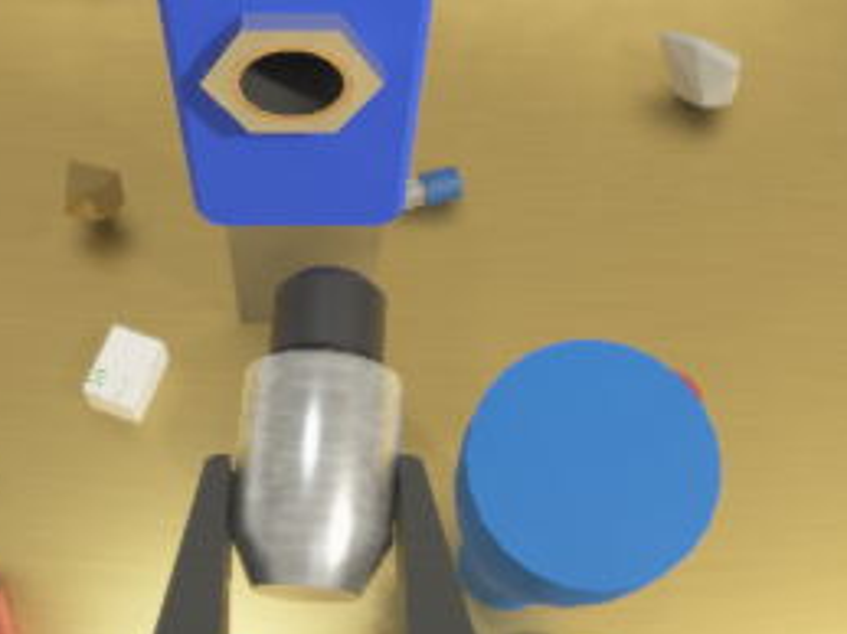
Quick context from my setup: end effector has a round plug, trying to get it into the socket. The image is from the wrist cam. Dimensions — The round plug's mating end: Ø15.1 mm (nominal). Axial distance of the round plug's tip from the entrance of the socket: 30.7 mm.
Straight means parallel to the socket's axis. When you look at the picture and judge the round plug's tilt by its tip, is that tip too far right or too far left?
The tip is too far right.
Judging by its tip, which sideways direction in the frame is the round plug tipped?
Right
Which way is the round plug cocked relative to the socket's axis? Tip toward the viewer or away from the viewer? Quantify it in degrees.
toward, 0.4°
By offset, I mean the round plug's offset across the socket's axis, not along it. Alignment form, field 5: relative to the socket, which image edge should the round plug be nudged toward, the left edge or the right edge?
Left edge
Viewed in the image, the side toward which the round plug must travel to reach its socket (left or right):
Left
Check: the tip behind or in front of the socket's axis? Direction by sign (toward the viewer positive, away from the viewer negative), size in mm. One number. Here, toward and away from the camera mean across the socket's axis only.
-4.4
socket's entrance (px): (291, 84)
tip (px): (331, 284)
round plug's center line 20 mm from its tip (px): (320, 426)
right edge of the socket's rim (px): (344, 84)
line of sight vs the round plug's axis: 62.9°
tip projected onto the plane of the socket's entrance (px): (329, 102)
